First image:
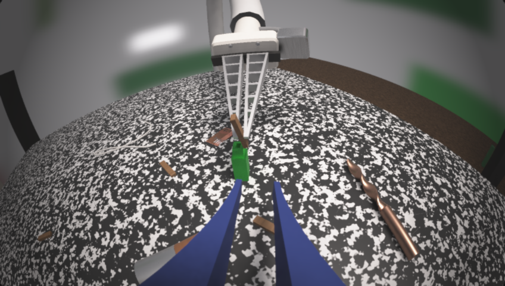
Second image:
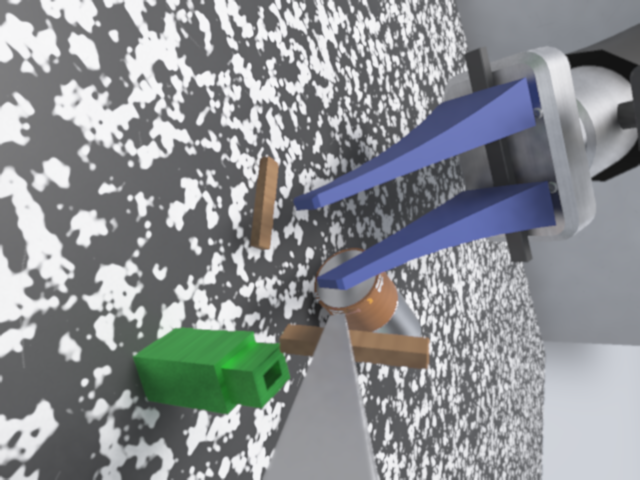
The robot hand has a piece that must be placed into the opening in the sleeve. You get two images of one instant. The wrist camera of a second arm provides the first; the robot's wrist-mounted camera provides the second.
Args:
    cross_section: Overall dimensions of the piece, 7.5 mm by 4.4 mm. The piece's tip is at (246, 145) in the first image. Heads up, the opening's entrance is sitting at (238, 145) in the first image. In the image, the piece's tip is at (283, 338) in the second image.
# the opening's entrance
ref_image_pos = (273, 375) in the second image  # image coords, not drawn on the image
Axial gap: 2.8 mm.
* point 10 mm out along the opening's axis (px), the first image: (236, 136)
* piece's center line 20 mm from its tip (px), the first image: (239, 131)
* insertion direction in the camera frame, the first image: [0.07, 0.81, 0.58]
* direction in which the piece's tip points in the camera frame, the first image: [0.27, 0.62, 0.73]
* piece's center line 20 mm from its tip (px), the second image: (357, 346)
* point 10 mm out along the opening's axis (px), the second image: (305, 378)
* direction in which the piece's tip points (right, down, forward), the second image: [-0.97, -0.05, 0.25]
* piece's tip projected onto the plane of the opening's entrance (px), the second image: (274, 337)
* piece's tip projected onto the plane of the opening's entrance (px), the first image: (246, 147)

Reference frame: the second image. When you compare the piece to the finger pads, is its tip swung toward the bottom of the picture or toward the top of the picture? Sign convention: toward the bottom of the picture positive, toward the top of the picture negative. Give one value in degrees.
-11.0

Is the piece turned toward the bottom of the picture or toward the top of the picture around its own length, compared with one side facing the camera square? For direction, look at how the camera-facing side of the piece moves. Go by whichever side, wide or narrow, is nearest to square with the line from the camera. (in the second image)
down

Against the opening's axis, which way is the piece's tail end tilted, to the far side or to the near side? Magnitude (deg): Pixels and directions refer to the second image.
17.9 degrees to the far side

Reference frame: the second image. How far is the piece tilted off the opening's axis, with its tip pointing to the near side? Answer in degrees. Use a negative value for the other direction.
17.9

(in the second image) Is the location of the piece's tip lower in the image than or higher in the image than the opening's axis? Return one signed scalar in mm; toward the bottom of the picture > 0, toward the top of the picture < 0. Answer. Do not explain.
-10

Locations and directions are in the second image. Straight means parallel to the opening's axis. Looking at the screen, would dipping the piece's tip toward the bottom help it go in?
Yes

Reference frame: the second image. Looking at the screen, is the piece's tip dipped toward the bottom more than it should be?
No

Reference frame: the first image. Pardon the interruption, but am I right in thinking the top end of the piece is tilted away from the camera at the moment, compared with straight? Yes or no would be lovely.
No

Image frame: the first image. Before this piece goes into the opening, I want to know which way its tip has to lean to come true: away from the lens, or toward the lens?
Toward the lens

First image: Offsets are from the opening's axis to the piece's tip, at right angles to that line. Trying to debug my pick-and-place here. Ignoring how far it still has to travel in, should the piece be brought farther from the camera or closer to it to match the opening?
Farther

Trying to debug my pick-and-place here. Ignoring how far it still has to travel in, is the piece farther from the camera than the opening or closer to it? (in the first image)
Closer
